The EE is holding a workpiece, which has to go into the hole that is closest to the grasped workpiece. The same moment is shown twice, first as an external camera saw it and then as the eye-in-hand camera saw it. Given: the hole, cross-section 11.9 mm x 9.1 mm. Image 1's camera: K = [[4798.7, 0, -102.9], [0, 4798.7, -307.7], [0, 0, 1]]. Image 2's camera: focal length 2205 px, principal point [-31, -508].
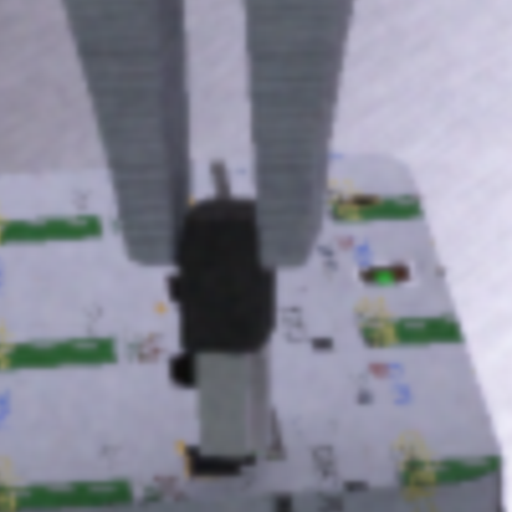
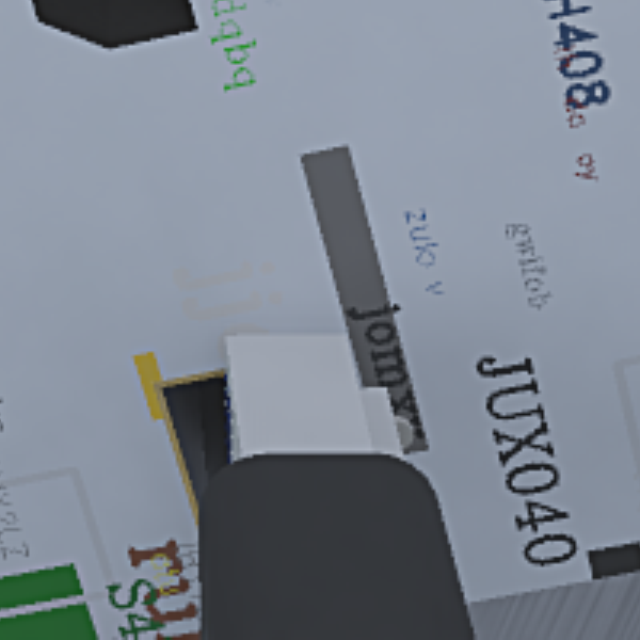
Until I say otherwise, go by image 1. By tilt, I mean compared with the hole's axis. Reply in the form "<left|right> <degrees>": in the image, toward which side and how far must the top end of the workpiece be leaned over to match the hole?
left 2.0

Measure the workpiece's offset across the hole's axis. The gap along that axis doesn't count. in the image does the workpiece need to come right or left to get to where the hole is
left

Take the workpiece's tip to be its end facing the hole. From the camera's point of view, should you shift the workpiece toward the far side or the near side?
The near side

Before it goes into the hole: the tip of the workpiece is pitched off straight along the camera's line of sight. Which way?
Toward the lens
